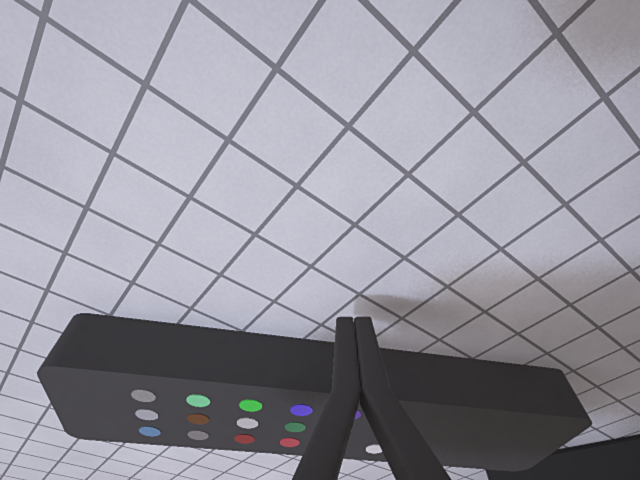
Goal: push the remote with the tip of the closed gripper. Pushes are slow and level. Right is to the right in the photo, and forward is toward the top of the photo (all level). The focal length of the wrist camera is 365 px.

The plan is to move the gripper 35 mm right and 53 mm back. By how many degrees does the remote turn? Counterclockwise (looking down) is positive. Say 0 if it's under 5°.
-17

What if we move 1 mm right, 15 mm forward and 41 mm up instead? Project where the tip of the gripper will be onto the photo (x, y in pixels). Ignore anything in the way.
[384, 463]
